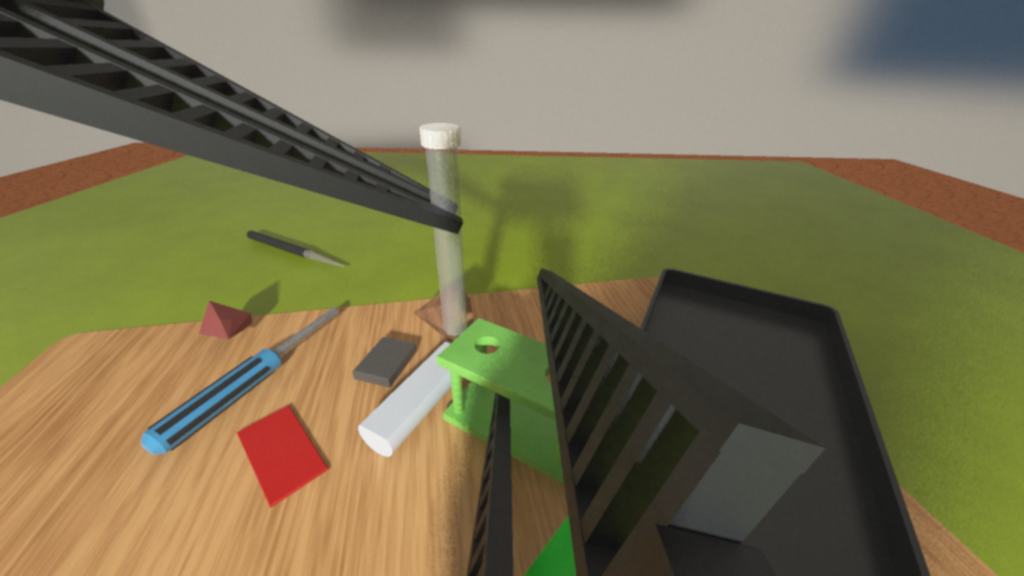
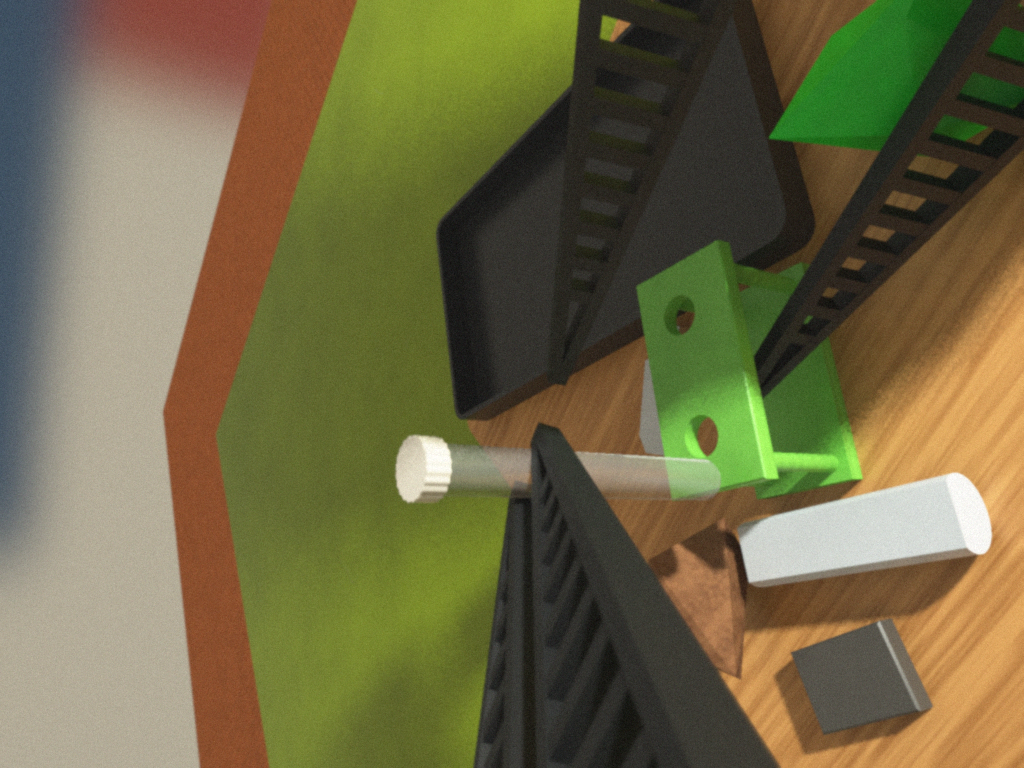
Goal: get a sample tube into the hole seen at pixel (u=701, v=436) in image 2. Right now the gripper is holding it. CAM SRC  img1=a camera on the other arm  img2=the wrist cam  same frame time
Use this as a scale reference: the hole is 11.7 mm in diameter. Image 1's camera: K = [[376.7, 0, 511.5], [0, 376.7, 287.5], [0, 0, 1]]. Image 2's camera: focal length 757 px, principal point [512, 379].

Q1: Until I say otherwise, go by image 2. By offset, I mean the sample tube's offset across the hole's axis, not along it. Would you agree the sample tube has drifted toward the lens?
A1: Yes
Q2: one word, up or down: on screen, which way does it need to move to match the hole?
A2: up
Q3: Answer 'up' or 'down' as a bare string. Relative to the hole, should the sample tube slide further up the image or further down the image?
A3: up
